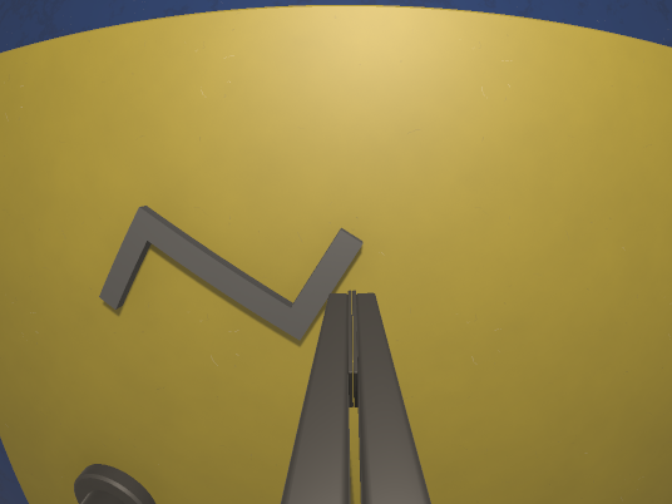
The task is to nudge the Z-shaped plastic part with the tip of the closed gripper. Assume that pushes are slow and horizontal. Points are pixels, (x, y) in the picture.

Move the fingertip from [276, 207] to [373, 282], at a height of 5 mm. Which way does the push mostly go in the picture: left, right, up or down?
right

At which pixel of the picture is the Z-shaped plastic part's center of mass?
[218, 272]

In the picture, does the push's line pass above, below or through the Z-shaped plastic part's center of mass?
Above it

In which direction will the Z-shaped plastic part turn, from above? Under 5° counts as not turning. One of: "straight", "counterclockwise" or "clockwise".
clockwise
